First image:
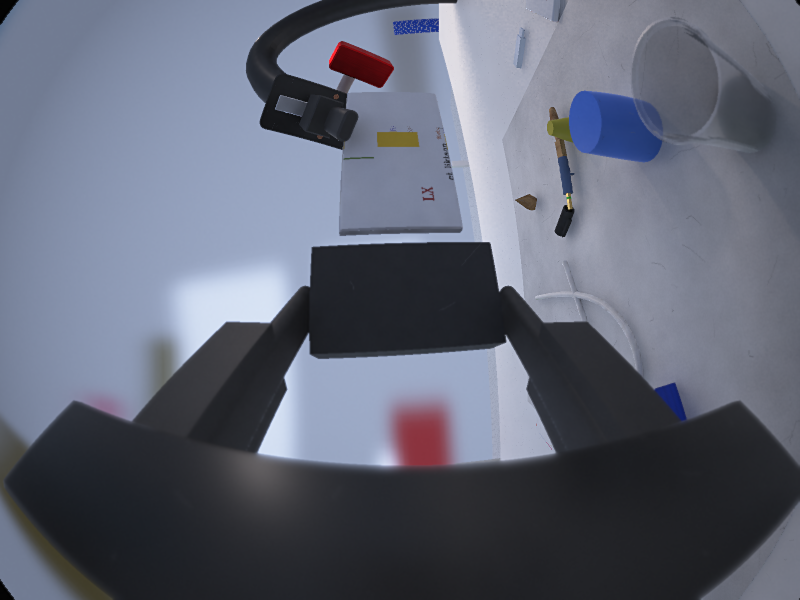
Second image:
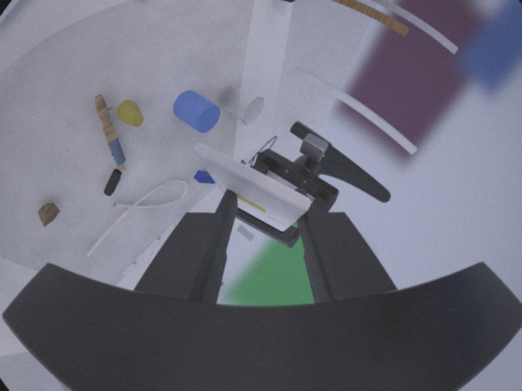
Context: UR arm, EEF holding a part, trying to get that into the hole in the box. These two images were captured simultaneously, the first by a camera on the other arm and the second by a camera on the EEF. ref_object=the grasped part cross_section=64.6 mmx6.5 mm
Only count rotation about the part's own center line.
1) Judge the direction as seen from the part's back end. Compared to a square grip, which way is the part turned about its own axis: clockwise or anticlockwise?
clockwise
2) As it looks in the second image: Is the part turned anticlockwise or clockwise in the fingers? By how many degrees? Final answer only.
29° clockwise
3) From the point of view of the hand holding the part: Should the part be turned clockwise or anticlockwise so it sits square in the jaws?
anticlockwise
